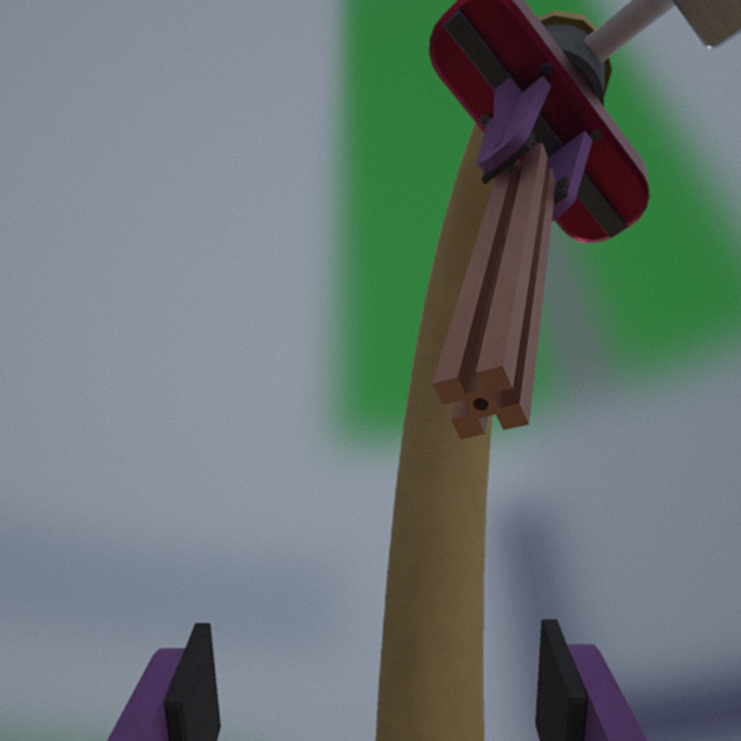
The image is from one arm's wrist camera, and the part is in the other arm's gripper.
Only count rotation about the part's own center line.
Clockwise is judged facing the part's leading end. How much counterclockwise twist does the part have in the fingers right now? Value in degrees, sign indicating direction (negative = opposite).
-17
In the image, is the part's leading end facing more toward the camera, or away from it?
toward
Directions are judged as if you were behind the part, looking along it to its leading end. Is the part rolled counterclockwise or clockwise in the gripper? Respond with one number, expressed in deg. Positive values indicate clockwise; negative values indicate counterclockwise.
-17
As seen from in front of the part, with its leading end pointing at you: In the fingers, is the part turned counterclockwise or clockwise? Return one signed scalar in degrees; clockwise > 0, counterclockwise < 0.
17
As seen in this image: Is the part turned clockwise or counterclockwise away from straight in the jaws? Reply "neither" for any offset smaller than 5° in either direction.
clockwise
